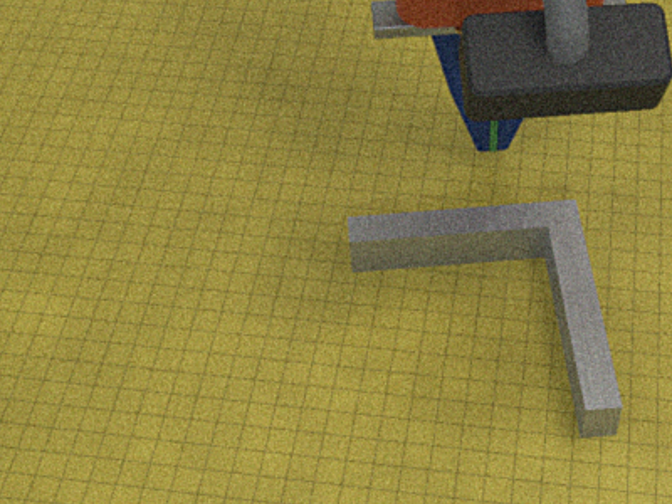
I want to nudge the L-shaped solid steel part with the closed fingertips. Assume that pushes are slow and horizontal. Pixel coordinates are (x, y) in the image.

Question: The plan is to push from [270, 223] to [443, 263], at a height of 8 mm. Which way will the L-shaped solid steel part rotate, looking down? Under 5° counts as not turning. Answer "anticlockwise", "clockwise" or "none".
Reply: none
